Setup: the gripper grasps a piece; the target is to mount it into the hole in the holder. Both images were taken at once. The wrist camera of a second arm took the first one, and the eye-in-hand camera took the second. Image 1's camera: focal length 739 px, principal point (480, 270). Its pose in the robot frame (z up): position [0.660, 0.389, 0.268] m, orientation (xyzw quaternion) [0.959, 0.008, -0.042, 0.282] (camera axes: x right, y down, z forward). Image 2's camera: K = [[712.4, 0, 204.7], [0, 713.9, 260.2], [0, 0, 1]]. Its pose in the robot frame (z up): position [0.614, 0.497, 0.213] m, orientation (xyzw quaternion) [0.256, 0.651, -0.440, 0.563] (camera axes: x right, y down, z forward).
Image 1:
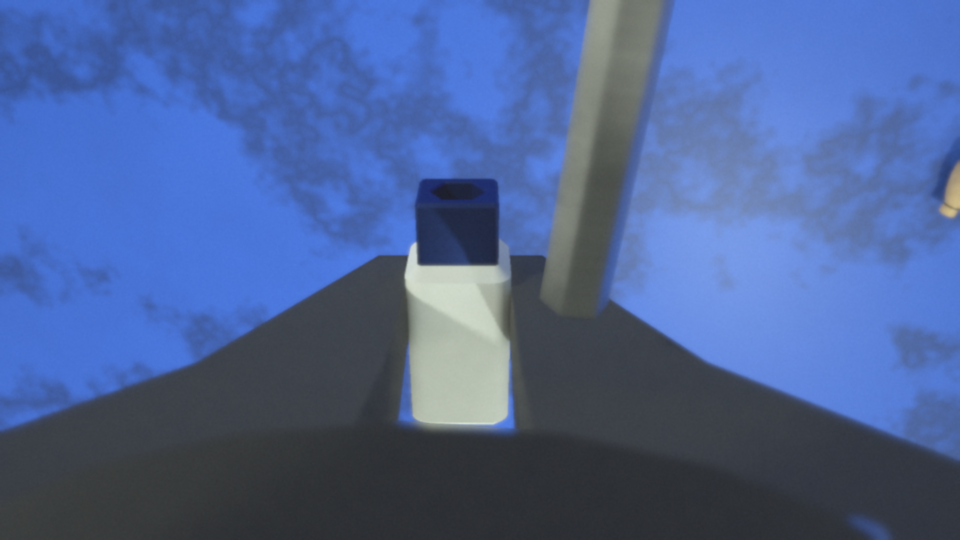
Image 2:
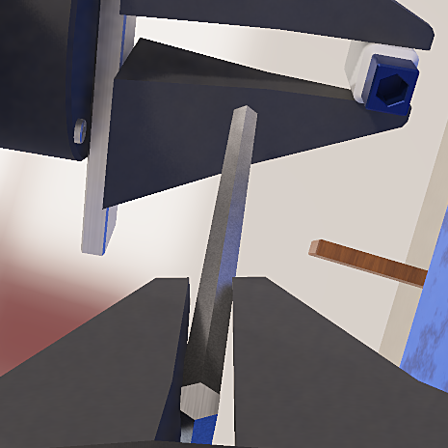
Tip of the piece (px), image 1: (573, 304)
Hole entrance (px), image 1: (457, 190)
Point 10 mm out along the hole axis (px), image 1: (456, 106)
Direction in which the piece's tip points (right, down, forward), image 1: [-0.10, 0.87, 0.48]
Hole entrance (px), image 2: (392, 90)
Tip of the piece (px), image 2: (244, 117)
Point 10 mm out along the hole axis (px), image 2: (400, 106)
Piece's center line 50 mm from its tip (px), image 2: (221, 257)
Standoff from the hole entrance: 0.9 mm
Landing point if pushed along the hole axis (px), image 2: (244, 115)
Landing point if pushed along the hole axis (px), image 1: (572, 313)
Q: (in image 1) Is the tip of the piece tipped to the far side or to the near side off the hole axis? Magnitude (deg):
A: Far side, 1°
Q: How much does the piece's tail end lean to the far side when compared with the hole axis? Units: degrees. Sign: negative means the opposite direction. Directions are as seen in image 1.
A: -1
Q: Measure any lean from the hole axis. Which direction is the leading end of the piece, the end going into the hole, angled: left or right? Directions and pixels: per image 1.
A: left
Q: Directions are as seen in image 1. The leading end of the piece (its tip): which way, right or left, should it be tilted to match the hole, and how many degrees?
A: Right, 6°
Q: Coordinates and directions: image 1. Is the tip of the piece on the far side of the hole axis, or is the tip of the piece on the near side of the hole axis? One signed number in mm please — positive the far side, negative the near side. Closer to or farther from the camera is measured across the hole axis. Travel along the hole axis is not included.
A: -28.0
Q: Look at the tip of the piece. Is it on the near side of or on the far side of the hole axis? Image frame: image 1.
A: Near side
